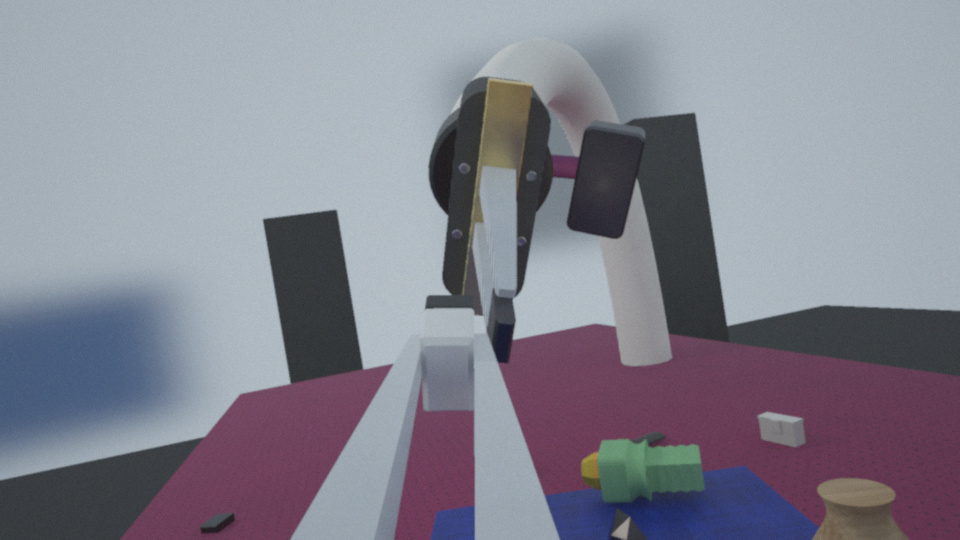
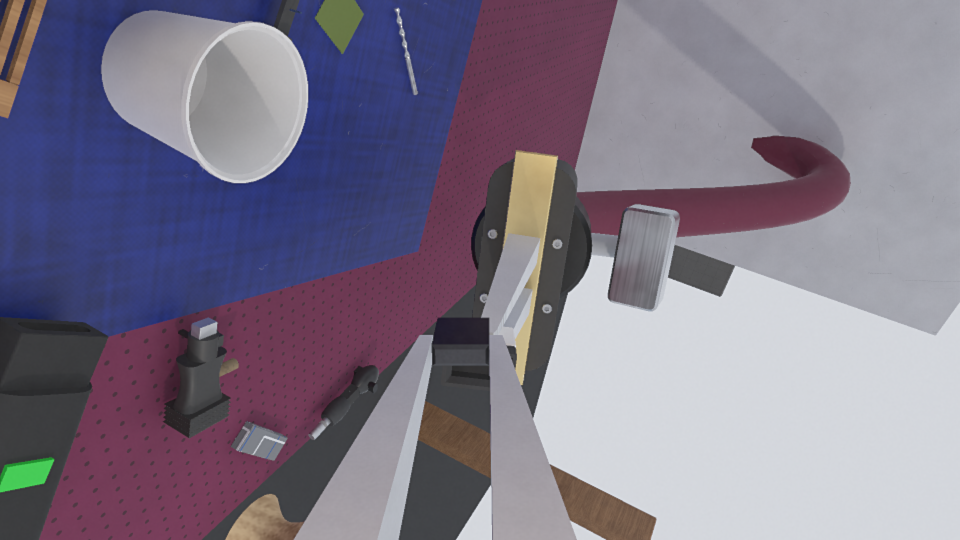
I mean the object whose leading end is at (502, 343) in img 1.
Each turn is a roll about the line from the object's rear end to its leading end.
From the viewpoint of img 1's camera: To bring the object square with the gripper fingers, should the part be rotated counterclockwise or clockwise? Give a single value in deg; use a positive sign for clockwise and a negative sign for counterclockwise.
0
